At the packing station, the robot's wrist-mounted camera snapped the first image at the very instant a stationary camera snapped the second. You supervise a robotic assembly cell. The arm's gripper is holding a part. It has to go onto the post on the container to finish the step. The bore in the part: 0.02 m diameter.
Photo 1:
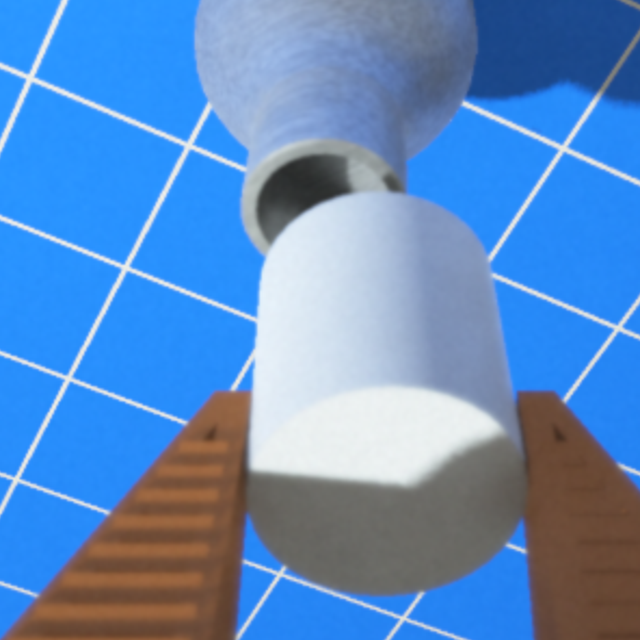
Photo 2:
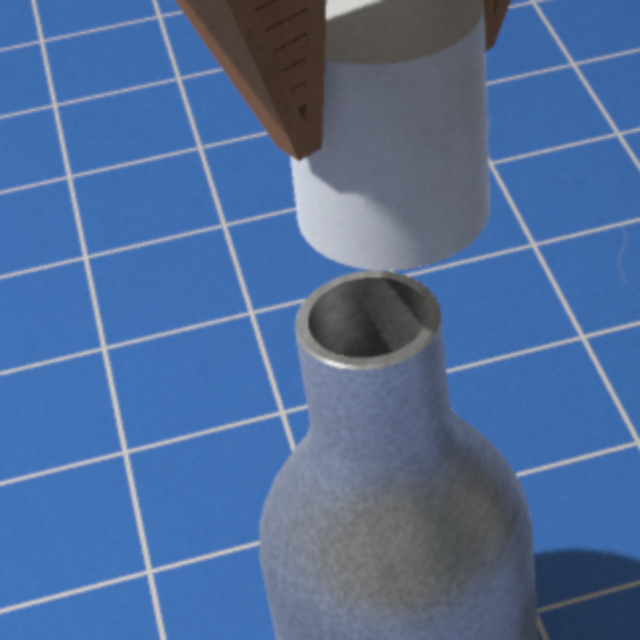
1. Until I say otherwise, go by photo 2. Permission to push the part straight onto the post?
Not yet. Shift the part 5.0 mm left and 3.6 mm closer to the camera. Then push it straight on.
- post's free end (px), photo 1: [324, 212]
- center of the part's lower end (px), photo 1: [376, 288]
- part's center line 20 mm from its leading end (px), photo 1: [383, 417]
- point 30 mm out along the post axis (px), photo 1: [312, 385]
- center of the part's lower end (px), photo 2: [393, 211]
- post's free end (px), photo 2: [367, 316]
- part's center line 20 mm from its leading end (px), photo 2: [384, 80]
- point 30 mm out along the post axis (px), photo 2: [344, 132]
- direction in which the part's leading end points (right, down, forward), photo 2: [0.05, 0.80, 0.60]
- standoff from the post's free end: 14.2 mm
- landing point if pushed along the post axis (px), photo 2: [403, 294]
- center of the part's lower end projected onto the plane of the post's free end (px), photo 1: [377, 213]
